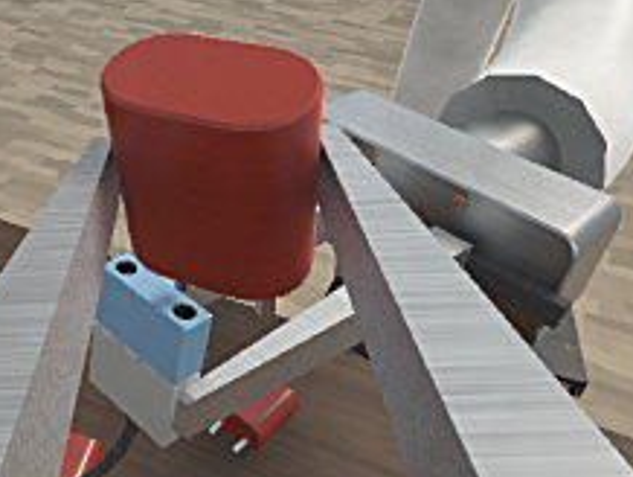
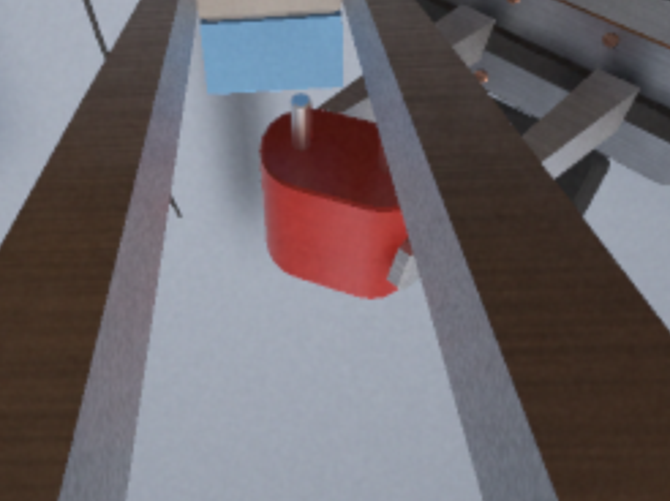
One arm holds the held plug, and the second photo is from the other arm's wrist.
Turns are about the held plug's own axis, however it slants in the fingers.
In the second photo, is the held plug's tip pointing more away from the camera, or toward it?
Toward
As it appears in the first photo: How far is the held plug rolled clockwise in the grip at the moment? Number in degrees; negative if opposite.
25
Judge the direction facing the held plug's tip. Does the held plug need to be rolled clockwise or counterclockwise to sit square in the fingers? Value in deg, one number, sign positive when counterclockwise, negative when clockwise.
-25
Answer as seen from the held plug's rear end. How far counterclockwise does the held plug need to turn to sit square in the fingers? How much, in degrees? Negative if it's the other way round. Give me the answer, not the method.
25
